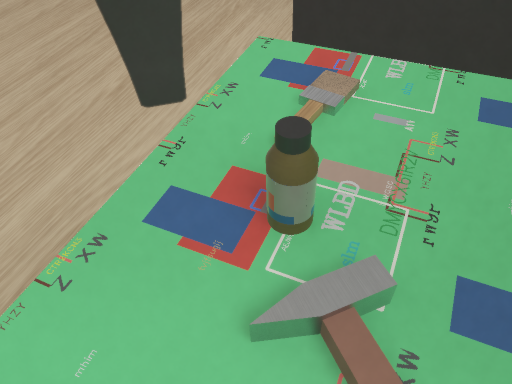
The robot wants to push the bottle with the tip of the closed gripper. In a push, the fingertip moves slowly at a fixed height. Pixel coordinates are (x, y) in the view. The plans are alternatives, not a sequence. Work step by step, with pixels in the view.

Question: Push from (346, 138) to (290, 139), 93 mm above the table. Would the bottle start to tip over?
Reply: Center of mass: (291, 182)
The push is 93 mm up, and the edge of the base is 22 mm past the center of mass.
Tipping takes table friction over about 0.2, and most tables have more.
Answer: Yes.

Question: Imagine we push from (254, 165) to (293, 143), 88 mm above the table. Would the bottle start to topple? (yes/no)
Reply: Center of mass: (291, 182)
The push is 88 mm up, and the edge of the base is 22 mm past the center of mass.
Tipping takes table friction over about 0.2, and most tables have more.
Answer: yes
